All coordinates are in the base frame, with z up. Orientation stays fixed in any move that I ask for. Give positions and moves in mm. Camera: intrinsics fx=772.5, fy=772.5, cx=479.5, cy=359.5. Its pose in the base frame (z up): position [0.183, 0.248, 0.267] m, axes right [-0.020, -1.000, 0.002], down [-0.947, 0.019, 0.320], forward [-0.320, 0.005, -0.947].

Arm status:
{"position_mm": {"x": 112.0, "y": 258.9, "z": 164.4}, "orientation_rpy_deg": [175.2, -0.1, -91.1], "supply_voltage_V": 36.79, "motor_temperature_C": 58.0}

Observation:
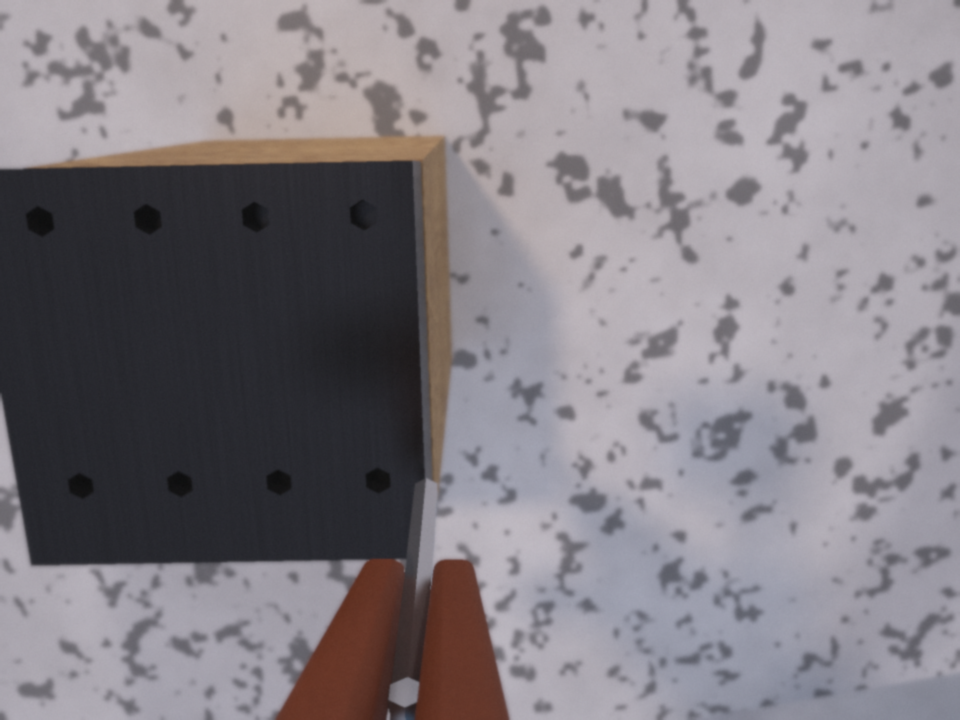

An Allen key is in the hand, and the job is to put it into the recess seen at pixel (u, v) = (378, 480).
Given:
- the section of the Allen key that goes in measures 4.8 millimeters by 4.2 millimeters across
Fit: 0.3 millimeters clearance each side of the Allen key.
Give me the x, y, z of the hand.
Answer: {"x": 112.0, "y": 258.9, "z": 164.4}
